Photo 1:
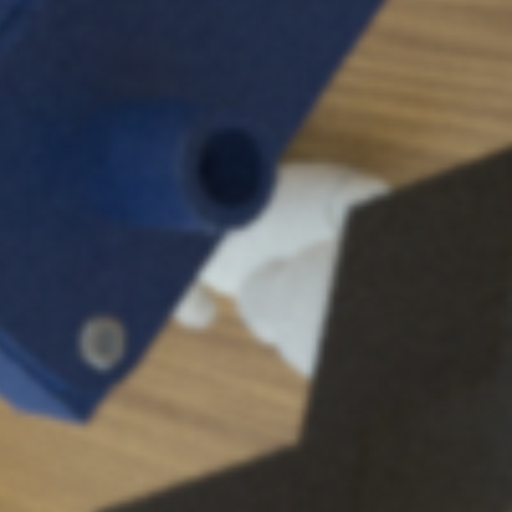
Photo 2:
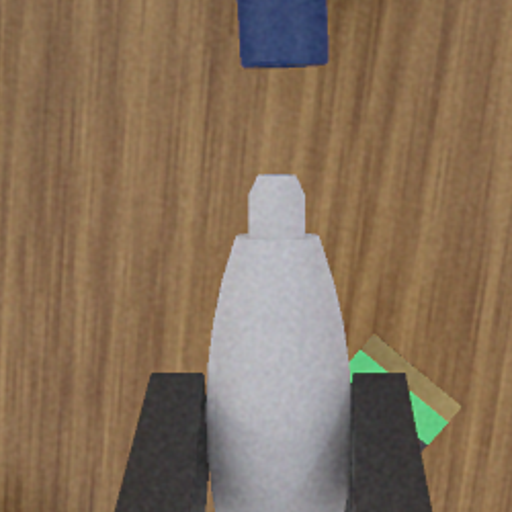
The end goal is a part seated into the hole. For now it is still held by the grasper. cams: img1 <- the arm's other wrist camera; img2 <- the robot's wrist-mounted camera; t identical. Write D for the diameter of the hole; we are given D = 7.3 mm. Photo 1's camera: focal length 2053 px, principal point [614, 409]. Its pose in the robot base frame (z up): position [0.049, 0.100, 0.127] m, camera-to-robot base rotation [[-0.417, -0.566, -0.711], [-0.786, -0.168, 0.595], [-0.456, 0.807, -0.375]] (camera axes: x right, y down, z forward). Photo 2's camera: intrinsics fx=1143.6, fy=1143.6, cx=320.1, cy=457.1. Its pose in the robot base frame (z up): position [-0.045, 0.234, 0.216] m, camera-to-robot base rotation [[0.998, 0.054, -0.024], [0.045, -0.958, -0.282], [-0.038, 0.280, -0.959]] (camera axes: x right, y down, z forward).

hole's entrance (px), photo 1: [231, 168]
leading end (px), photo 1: [258, 297]
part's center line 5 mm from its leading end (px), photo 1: [298, 303]
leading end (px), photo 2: [276, 175]
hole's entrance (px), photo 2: [284, 66]
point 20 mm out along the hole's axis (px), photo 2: [292, 220]
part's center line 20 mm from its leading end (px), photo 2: [278, 333]
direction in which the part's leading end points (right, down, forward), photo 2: [0.00, -0.96, -0.28]
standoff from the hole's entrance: 13.4 mm
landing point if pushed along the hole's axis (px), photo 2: [271, 61]
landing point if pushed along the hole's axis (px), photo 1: [161, 284]

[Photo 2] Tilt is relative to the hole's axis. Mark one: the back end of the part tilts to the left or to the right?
left

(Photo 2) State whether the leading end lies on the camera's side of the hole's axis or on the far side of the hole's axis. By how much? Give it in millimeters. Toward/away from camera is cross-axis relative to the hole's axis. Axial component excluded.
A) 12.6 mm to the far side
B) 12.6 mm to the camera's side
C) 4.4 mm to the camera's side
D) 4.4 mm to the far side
B

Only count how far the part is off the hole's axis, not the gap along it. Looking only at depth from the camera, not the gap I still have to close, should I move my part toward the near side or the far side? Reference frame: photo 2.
Toward the far side.

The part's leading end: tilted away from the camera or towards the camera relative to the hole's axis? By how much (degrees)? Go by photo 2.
0 degrees

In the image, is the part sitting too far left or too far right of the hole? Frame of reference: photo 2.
Left
